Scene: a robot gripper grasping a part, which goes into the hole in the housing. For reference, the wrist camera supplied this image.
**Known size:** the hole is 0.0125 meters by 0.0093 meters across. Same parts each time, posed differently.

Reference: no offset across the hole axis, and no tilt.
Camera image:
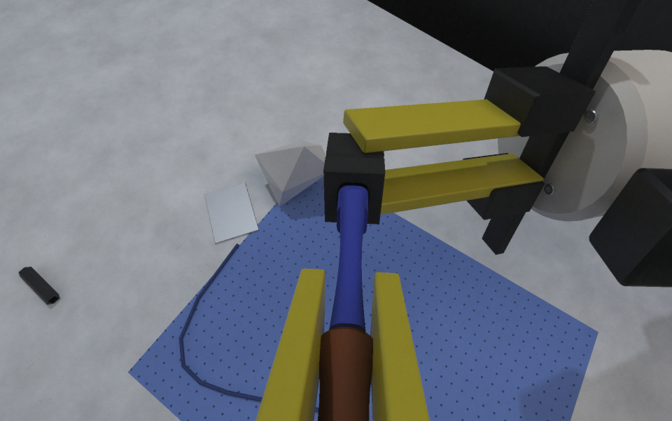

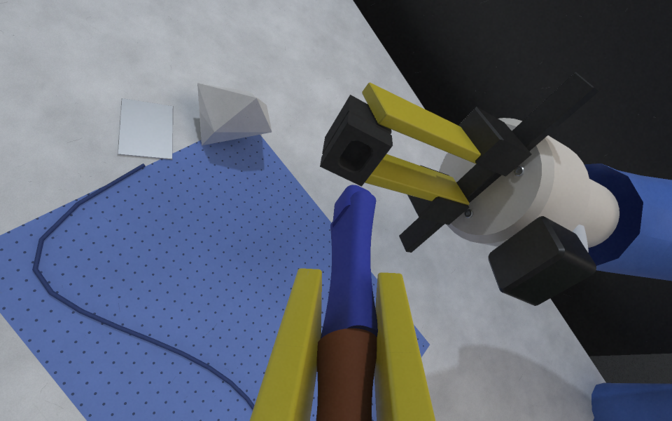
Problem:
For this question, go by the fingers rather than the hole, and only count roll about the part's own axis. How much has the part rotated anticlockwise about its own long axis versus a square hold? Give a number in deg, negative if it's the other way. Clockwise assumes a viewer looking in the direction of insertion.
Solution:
-28
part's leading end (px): (353, 200)

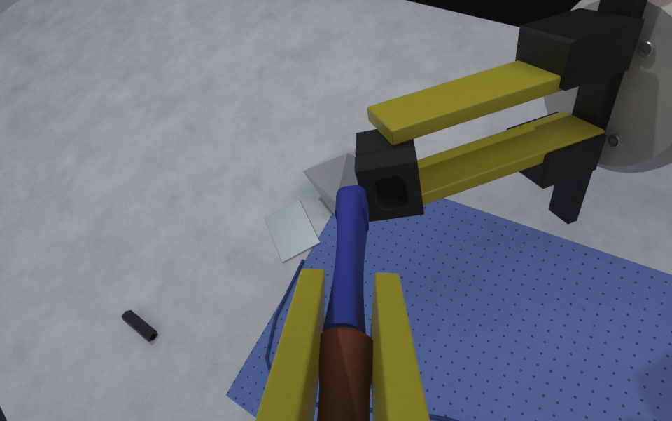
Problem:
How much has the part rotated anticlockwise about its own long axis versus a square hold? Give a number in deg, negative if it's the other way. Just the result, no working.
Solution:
11
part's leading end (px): (353, 200)

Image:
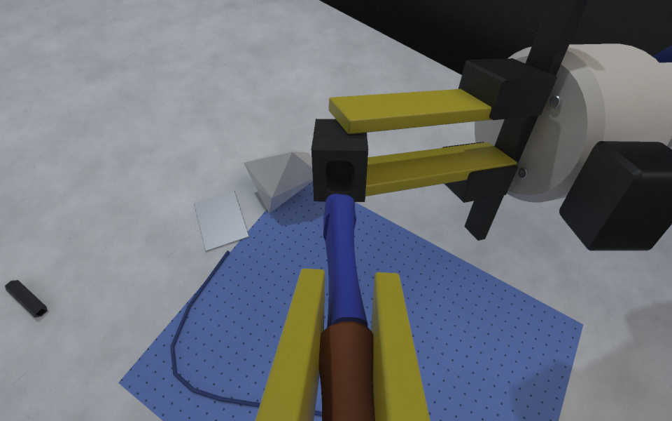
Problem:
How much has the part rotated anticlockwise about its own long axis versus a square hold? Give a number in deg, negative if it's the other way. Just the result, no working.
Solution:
-7
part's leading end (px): (338, 209)

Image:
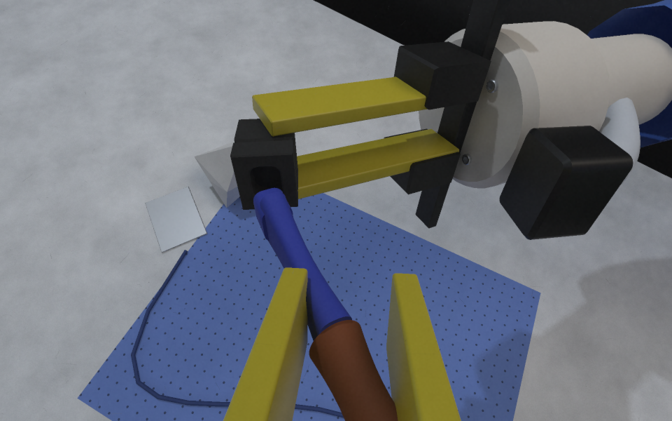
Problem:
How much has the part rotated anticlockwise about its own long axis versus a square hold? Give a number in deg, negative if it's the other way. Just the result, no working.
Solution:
0
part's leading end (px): (268, 204)

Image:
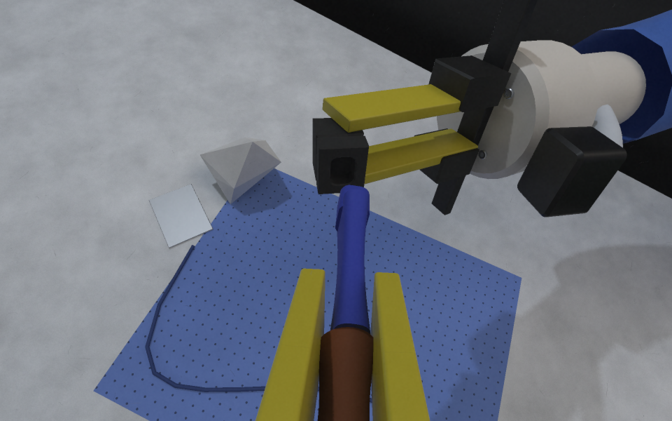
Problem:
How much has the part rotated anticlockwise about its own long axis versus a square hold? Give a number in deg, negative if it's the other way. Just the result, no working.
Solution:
-8
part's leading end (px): (353, 200)

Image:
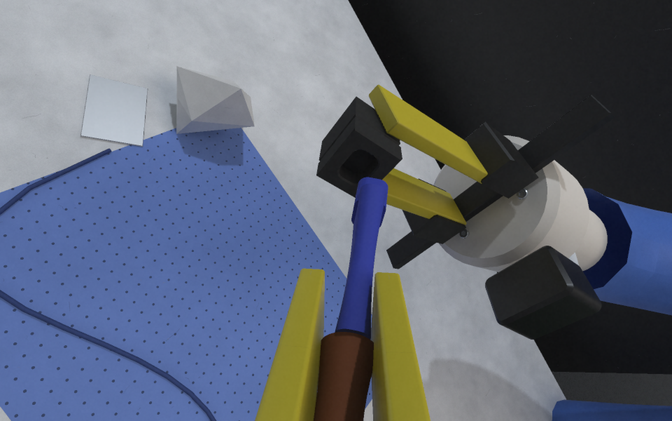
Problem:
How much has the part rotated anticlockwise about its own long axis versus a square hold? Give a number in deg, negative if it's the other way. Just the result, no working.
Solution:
-6
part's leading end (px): (371, 192)

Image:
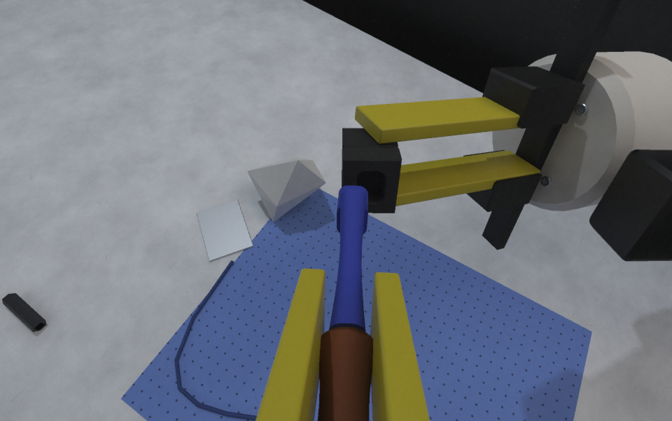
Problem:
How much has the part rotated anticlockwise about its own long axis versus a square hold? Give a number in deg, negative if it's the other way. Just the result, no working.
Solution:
0
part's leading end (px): (353, 200)
